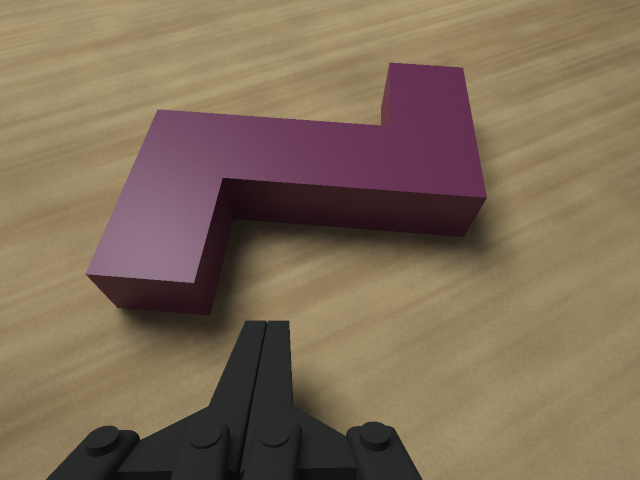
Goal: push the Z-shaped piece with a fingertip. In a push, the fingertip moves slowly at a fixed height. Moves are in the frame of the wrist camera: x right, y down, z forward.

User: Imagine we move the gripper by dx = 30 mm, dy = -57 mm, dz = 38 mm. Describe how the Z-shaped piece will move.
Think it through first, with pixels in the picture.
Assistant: The push goes from [268, 353] to [367, 158].
In the picture, it goes mostly up.
The center of mass is at [311, 173].
The push's line passes right of the center of mass.
Pushing up, right of the center of mass, turns it counterclockwise.
Answer: It slides, and turns counterclockwise by about 15° (seen from above).
